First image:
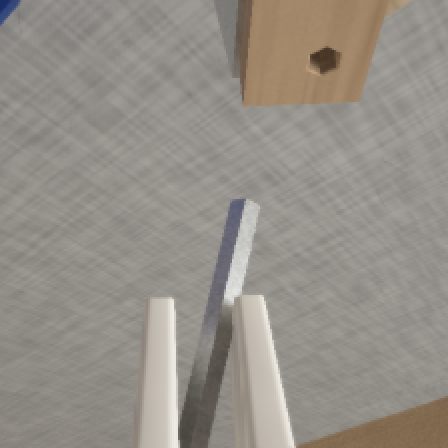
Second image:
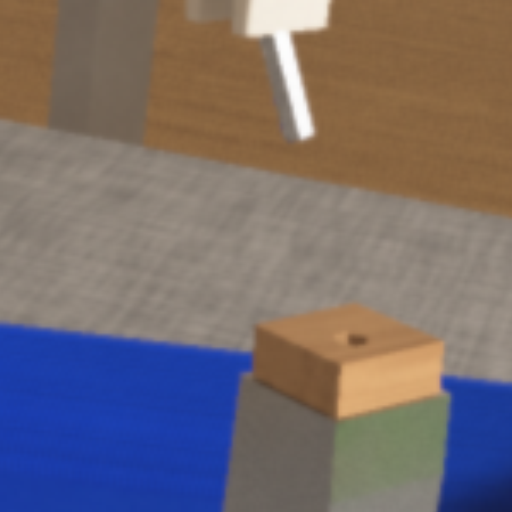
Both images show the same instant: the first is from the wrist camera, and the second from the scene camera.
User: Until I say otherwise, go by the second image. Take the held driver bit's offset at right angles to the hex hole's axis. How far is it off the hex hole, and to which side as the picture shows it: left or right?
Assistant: 11.6 mm to the left

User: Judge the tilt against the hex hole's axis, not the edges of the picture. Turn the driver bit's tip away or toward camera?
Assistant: away

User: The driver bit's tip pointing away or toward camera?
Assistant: toward

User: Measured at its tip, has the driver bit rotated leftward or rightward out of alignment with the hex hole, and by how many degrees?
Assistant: Rightward, 18°

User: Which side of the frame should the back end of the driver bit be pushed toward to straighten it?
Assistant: Right

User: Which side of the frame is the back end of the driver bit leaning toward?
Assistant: Left

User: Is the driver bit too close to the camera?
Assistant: No.

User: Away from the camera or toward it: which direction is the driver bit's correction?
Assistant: Toward the camera.
